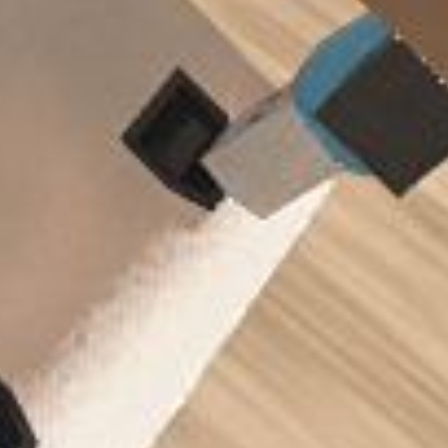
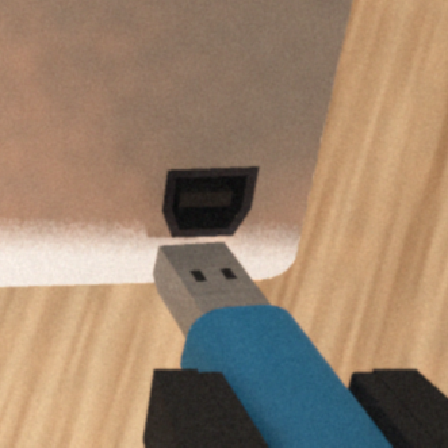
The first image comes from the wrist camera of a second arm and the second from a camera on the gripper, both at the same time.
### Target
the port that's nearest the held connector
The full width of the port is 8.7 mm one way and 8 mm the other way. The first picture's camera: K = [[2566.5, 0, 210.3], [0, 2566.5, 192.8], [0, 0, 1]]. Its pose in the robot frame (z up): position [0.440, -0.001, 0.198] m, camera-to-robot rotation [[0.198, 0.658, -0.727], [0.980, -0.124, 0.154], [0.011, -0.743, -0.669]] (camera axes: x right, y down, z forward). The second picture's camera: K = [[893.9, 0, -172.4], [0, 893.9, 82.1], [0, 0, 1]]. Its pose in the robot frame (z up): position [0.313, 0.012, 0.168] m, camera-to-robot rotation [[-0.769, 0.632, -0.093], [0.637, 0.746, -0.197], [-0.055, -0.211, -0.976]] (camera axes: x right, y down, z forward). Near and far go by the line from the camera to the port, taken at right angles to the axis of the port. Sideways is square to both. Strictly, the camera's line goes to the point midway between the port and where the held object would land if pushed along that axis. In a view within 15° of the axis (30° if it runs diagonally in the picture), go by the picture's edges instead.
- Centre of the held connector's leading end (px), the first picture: (245, 171)
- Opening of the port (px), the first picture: (190, 143)
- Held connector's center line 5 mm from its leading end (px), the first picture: (286, 146)
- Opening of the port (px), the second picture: (207, 203)
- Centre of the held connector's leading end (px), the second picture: (184, 265)
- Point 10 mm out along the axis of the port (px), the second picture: (238, 252)
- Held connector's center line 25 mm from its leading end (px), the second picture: (299, 439)
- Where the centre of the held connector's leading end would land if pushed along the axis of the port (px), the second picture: (164, 227)
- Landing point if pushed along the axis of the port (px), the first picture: (192, 206)
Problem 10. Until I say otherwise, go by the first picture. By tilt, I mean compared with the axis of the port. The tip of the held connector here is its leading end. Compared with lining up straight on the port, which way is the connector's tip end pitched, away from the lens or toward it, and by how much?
Toward the lens, 7.4°
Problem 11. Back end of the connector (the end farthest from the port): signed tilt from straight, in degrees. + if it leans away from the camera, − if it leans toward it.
7.4°
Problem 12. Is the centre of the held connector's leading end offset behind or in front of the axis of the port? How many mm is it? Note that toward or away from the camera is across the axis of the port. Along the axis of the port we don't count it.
In front, 4.0 mm
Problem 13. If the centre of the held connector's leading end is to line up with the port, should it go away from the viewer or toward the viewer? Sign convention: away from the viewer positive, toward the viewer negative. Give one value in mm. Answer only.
4.0
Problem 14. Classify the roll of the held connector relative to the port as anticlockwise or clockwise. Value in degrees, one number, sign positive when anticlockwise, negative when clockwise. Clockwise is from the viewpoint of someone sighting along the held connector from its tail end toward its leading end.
-3.3
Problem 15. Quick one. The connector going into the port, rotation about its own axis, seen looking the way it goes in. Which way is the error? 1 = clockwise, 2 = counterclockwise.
1
